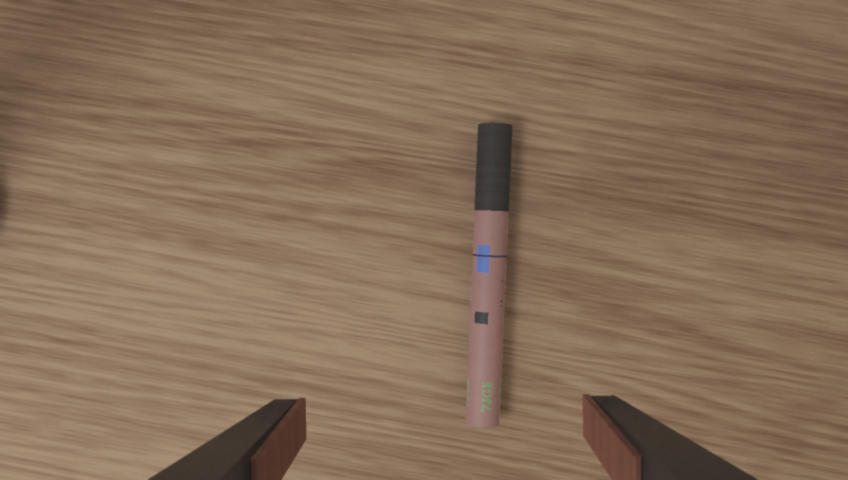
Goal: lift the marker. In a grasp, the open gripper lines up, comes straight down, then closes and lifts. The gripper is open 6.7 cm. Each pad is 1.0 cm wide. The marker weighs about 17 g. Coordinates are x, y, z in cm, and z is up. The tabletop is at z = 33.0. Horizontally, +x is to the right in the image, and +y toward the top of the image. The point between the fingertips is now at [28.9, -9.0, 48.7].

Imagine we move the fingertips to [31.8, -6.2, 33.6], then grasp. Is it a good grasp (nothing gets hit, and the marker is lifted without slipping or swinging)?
Yes
